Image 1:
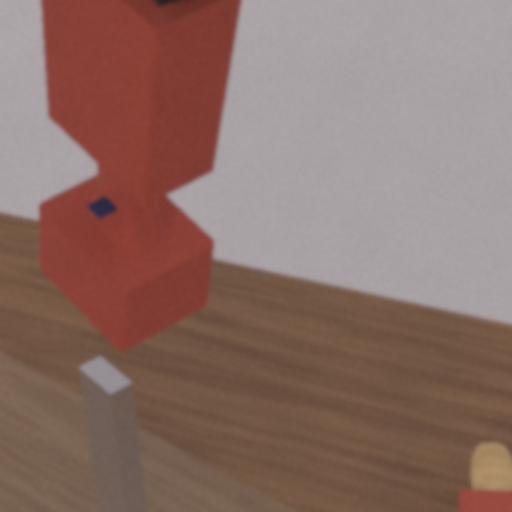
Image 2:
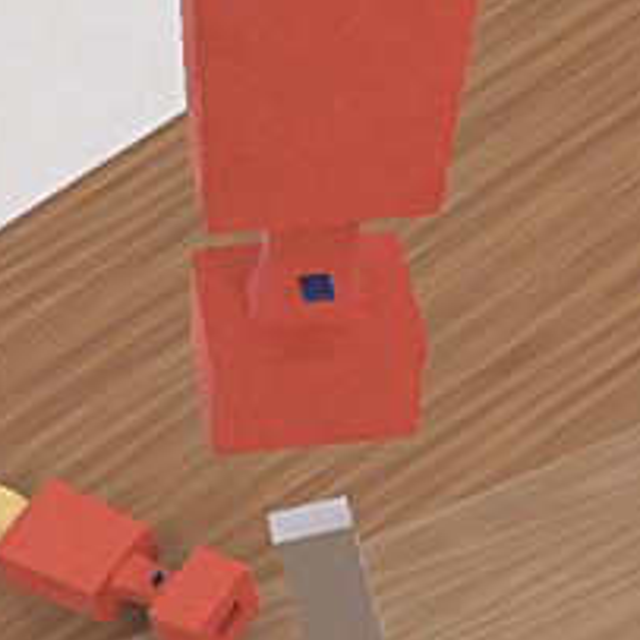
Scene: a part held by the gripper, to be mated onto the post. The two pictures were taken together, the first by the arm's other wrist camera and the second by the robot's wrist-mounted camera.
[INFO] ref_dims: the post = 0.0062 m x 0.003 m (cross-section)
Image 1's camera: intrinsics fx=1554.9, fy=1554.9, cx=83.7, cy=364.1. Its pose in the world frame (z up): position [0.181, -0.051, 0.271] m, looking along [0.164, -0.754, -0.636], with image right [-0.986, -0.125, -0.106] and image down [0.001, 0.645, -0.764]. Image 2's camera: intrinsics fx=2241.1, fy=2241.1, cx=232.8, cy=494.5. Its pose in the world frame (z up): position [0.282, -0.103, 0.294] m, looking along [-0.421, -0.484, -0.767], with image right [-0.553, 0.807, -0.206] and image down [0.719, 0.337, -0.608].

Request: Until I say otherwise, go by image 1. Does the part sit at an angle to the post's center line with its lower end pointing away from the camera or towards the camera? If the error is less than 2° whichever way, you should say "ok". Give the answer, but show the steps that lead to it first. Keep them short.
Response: Lower end at (122, 286)
30 mm back along its center line: (133, 64)
If it were straight, that would be at (93, 31)
The difference has a component of 30.0 px towards the camera
At about 5.21 px/mm, that's 30.0 / 5.21 = 5.8 mm
Its top leans asin(5.8 / 30) = 11° that way, so its lower end points away from the camera
Final answer: away

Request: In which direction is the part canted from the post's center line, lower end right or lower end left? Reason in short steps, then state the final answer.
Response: Lower end at (122, 286)
30 mm back along its center line: (133, 64)
If it were straight, that would be at (93, 31)
The difference has a component of 34.2 px right
At about 10.8 px/mm, that's 34.2 / 10.8 = 3.2 mm
Its top leans asin(3.2 / 30) = 6° that way, so its lower end points left
Final answer: left

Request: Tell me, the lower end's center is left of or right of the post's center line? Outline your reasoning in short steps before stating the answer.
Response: Lower end at (122, 286), post at (105, 374)
Gap along the axis ≈ 12.4 mm
Pushed straight on, it lands at (132, 375)
Its miss has a component of 27.5 px right
Scale that way ≈ 8.97 px/mm
Offset = 27.5 / 8.97 = 3.1 mm
Final answer: right

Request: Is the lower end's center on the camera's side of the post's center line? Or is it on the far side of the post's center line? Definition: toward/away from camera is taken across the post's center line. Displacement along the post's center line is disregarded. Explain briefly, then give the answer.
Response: Image 1: lower end at (122, 286), post at (105, 374)
Image 2: lower end at (302, 388), post at (309, 519)
Let g be the gap along the axis, d the offset away from image 1's camera, and s the offset to the right in image 1
s ≈ 3.1 mm
In image 1 it looks 9.1 mm out along the axis: 0.77 g + 0.64 d - 0.01 s = 9.1
In image 2 it looks 2.3 mm across the axis (right is positive): -0.81 d + 0.58 s = 2.3
Solving: g = 12.4 mm, d = -0.6 mm
Final answer: camera's side

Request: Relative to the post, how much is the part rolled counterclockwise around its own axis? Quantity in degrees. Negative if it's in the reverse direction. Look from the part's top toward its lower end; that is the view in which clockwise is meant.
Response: 1

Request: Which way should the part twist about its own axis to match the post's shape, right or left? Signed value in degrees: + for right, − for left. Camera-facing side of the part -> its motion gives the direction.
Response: -1
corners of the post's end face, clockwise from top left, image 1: (78, 367), (100, 355), (132, 382), (110, 394)
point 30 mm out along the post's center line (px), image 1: (75, 145)
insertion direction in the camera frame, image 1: [0.11, 0.76, 0.64]
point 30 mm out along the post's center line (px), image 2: (228, 251)
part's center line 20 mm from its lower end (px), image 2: (313, 186)
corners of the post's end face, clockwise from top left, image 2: (267, 514), (345, 495), (351, 525), (273, 544)
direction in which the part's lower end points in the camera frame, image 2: [-0.01, 0.64, 0.77]
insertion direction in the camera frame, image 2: [0.21, 0.61, 0.77]
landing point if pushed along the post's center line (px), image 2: (331, 490)

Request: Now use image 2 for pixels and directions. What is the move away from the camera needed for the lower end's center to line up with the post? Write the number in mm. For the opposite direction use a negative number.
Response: -2.2
